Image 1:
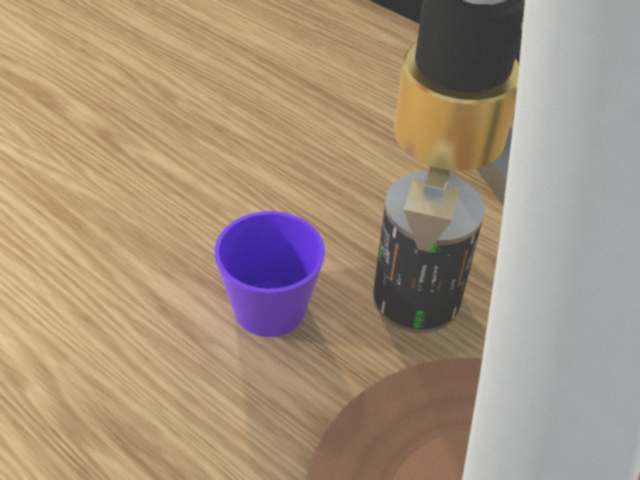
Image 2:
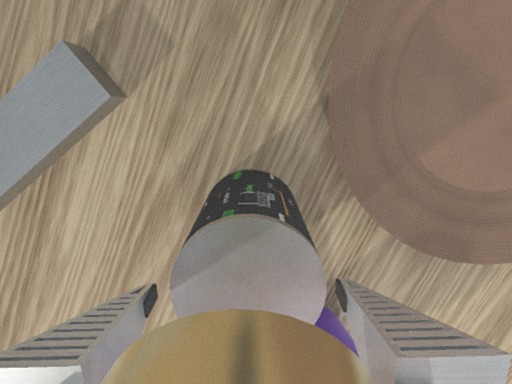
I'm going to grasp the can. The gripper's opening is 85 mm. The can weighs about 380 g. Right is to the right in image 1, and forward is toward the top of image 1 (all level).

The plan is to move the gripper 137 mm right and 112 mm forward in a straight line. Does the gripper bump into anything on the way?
Yes.
